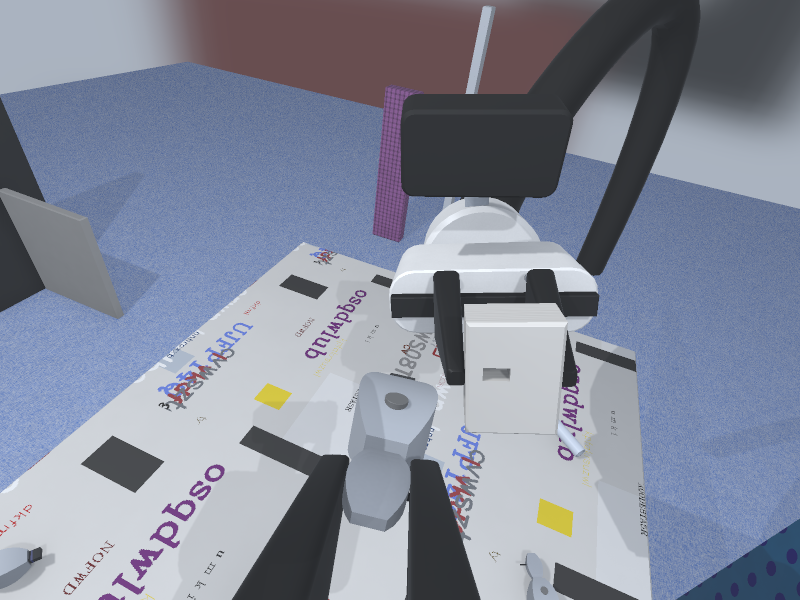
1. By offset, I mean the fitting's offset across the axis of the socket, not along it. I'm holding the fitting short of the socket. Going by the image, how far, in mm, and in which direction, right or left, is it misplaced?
28.1 mm, left
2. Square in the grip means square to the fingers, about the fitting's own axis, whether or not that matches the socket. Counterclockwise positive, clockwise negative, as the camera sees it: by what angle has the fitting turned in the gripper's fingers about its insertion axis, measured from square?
-8.8°
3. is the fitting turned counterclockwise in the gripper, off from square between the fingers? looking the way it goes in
no
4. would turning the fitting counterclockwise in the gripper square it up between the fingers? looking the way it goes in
yes
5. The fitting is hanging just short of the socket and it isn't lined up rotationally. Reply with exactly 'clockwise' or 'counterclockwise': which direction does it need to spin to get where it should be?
counterclockwise
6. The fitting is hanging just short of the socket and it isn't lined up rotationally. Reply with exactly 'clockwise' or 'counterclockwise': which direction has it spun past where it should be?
clockwise
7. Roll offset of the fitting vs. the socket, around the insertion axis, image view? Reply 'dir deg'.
cw 13.5
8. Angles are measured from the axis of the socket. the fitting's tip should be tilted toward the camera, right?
yes
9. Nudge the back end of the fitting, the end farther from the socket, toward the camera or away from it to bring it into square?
Away from it
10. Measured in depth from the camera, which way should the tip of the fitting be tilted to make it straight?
Toward the camera
